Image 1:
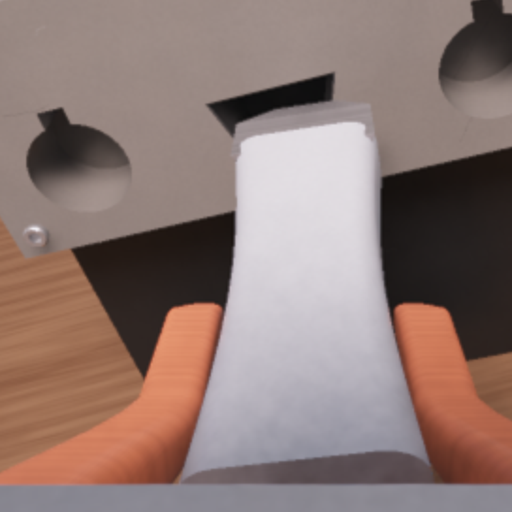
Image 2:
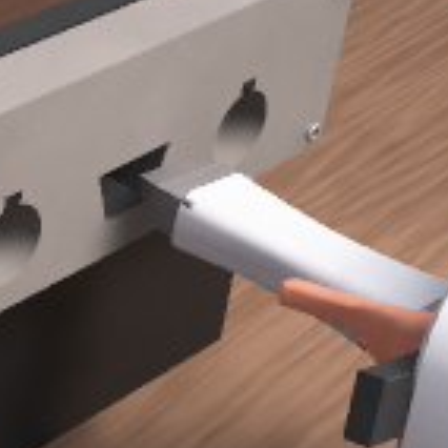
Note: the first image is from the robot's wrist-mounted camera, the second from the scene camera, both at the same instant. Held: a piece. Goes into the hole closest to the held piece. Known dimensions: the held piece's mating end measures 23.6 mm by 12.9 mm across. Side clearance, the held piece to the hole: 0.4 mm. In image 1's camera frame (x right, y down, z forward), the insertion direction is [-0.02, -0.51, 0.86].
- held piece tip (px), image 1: (308, 119)
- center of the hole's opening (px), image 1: (280, 120)
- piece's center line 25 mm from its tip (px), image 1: (309, 193)
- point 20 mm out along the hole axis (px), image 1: (278, 175)
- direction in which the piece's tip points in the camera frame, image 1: [0.00, -0.52, 0.85]
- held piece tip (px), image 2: (153, 181)
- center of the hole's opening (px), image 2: (131, 184)
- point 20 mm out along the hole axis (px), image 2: (196, 218)
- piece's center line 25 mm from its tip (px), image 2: (233, 224)
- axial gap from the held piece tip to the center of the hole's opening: 2.1 mm
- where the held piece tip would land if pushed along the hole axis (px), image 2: (146, 177)
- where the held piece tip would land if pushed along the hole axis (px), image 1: (308, 114)

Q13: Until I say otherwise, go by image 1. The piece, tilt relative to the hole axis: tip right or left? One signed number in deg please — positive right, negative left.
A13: 1

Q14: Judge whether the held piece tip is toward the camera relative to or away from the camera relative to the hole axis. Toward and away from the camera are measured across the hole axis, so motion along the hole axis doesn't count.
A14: toward

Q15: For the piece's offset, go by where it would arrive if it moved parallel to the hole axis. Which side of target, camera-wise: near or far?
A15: Near.

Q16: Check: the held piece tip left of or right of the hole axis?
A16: right

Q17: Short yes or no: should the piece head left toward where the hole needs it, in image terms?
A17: Yes

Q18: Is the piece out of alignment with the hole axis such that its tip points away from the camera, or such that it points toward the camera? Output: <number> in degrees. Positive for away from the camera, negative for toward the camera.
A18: -1

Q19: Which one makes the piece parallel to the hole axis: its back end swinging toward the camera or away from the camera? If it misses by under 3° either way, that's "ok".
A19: ok

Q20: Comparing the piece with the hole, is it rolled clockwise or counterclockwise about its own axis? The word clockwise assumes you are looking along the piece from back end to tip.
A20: clockwise

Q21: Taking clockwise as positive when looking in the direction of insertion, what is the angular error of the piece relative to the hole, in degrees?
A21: 5°
